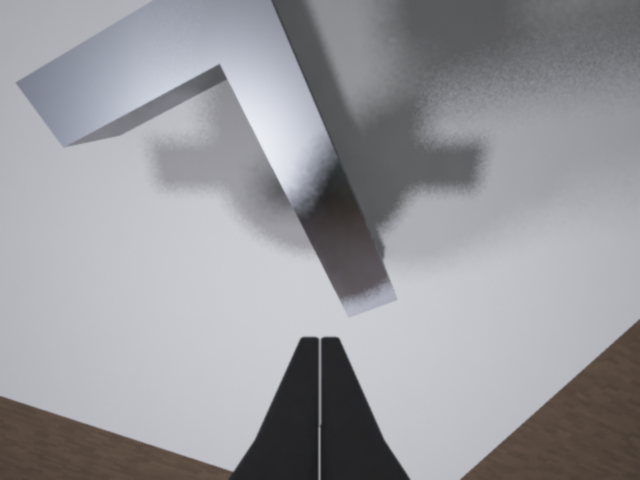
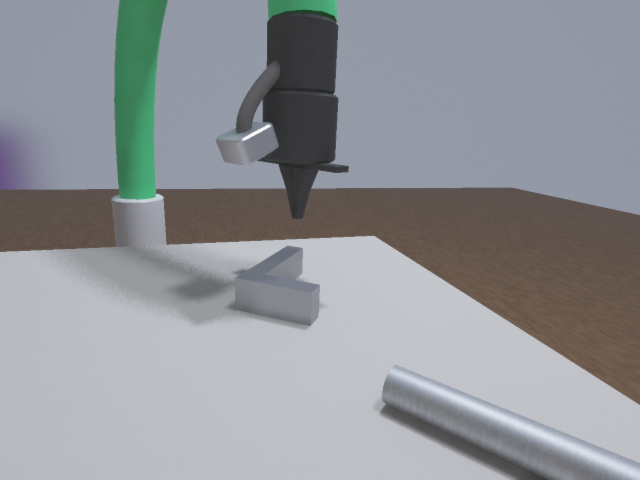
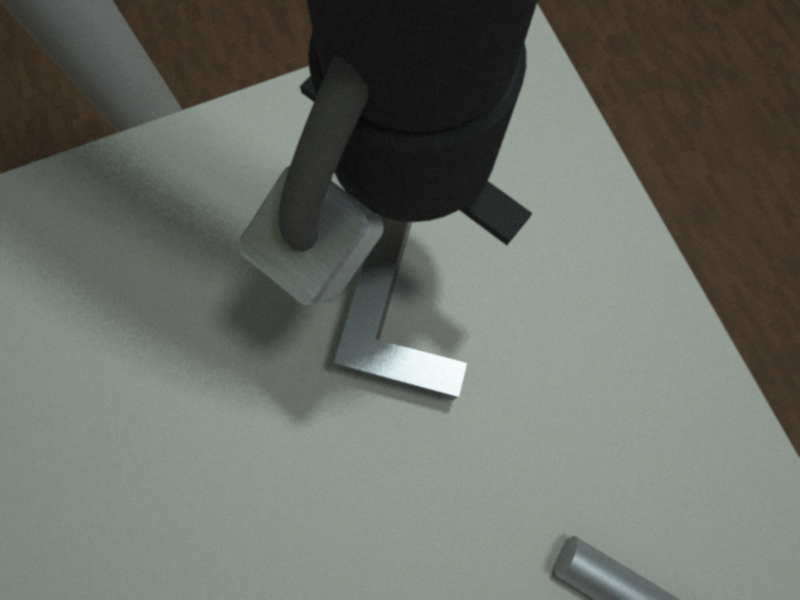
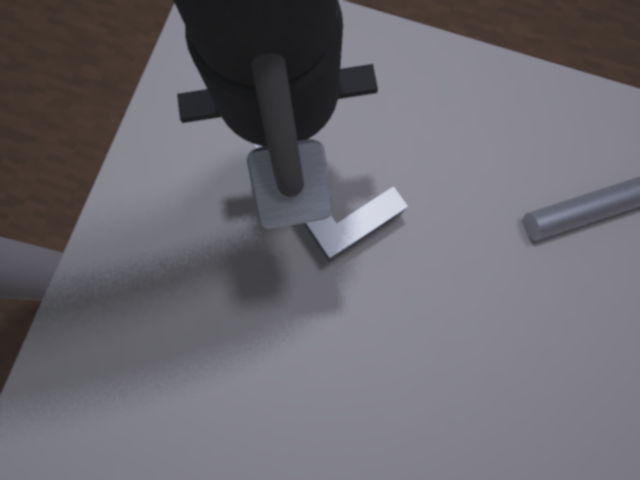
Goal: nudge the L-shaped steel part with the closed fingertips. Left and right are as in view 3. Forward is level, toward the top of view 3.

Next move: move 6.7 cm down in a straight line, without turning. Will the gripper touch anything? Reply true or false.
true
